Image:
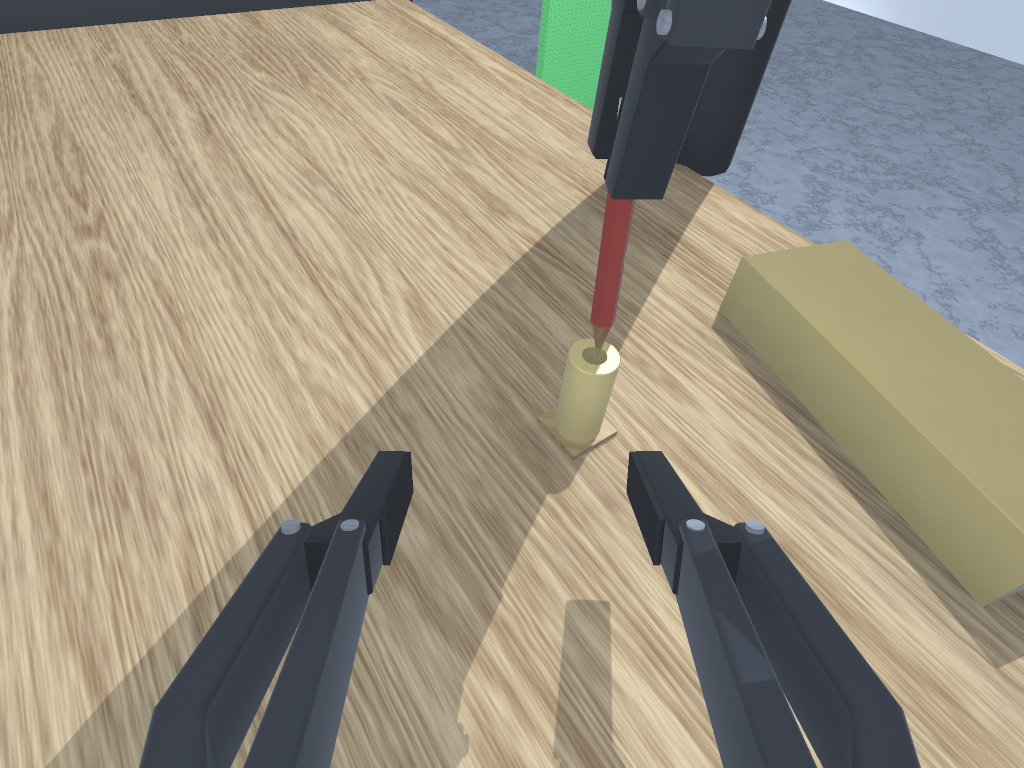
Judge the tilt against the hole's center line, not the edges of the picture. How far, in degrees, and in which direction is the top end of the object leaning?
5° to the left

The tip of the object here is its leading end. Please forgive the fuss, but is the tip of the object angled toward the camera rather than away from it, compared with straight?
Yes

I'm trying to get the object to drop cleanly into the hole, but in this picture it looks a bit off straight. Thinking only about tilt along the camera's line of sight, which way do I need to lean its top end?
Toward the camera

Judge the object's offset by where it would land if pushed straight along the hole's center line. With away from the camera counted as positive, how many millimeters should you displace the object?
4.9 mm
